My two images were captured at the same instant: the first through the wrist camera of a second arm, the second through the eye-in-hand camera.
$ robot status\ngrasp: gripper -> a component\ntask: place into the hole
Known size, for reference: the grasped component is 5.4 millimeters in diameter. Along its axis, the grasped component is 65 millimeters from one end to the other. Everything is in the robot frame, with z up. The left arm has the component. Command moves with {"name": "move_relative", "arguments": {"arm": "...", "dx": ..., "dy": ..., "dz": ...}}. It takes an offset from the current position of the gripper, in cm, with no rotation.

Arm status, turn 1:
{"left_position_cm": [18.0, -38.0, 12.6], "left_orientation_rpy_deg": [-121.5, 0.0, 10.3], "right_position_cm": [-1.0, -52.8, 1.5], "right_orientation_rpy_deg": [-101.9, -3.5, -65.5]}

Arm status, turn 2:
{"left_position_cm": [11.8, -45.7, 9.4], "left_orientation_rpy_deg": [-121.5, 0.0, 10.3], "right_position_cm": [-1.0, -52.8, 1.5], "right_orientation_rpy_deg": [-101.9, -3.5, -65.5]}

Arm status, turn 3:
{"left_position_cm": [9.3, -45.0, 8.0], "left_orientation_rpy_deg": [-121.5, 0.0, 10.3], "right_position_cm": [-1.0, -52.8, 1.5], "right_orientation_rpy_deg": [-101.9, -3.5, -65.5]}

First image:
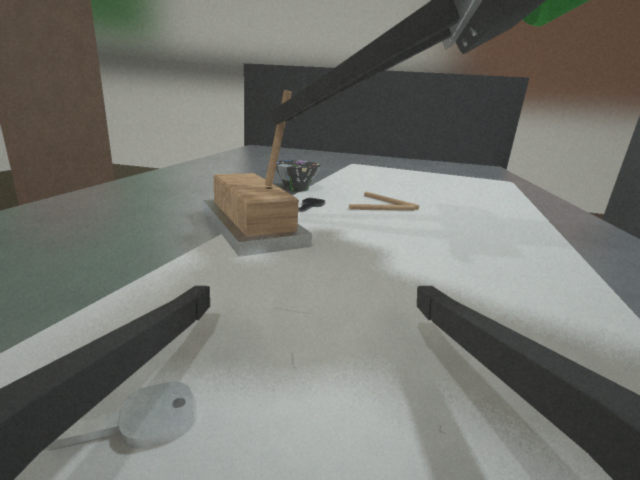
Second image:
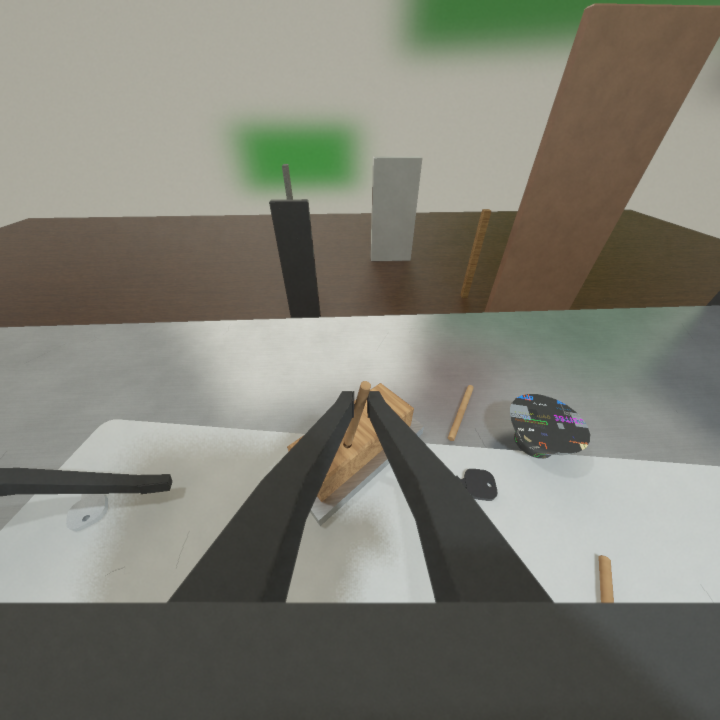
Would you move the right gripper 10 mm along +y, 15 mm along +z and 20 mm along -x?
{"name": "move_relative", "arguments": {"arm": "right", "dx": -2.0, "dy": 1.0, "dz": 1.5}}
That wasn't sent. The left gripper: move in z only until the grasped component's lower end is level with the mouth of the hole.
{"name": "move_relative", "arguments": {"arm": "left", "dx": 0.0, "dy": 0.0, "dz": -0.2}}
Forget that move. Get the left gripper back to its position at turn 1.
{"name": "move_relative", "arguments": {"arm": "left", "dx": 8.7, "dy": 7.0, "dz": 4.6}}
